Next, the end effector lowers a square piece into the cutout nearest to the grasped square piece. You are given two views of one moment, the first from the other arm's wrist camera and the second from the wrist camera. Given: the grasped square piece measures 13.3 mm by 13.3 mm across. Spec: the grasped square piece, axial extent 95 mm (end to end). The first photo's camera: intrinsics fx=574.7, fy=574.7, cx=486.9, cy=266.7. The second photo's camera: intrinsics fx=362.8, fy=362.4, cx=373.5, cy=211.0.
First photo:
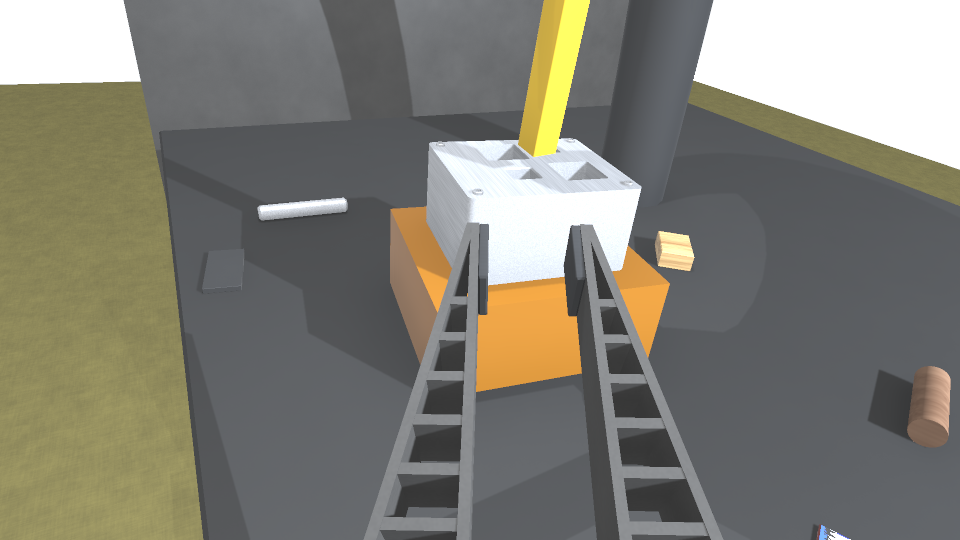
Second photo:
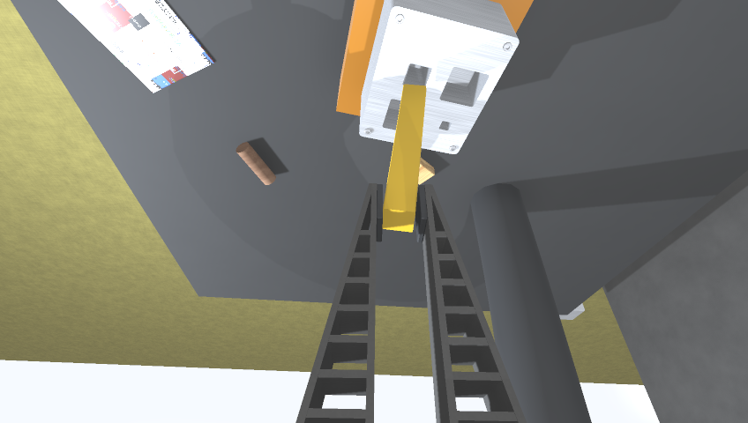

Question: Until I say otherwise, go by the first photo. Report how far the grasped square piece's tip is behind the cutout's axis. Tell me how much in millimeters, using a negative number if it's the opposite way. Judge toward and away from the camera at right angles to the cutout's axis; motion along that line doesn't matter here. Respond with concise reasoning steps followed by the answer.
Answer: The first photo: tip at (536, 148), cutout at (523, 173)
The second photo: tip at (414, 95), cutout at (417, 77)
Let g be the gap along the axis, d the offset away from the first photo's camera, and s the offset to the right in the first photo
s ≈ 4.9 mm
In the first photo it looks 11.9 mm out along the axis: 0.93 g + 0.35 d = 11.9
In the second photo it looks -3.4 mm across the axis (right is positive): 0.64 d - 0.77 s = -3.4
Solving: g = 12.6 mm, d = 0.6 mm
Answer: +0.6
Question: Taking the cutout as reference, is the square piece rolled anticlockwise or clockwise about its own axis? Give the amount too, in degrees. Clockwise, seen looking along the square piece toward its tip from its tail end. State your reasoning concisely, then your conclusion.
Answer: Across its tip, its midline runs from (525, 150) to (547, 146)
Matched to the cutout, that would run from (523, 149) to (549, 148)
So it's rolled about 13° anticlockwise
Answer: anticlockwise, 13 deg
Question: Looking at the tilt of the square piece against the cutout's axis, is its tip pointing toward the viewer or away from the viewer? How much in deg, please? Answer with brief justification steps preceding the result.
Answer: If it were straight, the square piece would be seen about 72° from end-on
It's seen about 65° from end-on
Its tail end leans 72 - 65 = 7° toward the viewer, so its tip points away from the viewer
Answer: away, 7 deg
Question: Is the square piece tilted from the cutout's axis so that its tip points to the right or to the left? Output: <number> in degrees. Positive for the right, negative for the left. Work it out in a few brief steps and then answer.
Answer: Tip at (536, 148)
50 mm back along its center line: (558, 39)
If it were straight, that would be at (551, 35)
The difference has a component of 7.1 px to the right
At about 2.38 px/mm, that's 7.1 / 2.38 = 3.0 mm
Its tail end leans asin(3.0 / 50) = 3° that way, so its tip points to the left
Answer: -3
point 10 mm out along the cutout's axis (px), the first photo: (525, 153)
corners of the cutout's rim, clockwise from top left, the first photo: (504, 168), (530, 167), (541, 177), (515, 179)
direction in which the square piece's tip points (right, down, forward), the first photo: [-0.13, 0.78, 0.61]
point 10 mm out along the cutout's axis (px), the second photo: (418, 86)
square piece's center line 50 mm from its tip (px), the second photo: (407, 150)
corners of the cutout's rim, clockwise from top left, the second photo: (410, 64), (432, 69), (424, 89), (403, 84)
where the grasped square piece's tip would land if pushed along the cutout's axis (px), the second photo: (412, 83)
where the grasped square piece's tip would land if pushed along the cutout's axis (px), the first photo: (533, 173)
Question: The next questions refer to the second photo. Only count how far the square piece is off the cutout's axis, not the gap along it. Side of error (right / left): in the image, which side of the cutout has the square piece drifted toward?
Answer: Left
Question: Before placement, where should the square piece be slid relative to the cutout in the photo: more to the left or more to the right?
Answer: It should be slid more to the right.
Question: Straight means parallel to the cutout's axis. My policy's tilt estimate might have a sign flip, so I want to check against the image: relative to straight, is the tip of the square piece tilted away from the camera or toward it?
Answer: The tip is tilted away from the camera.
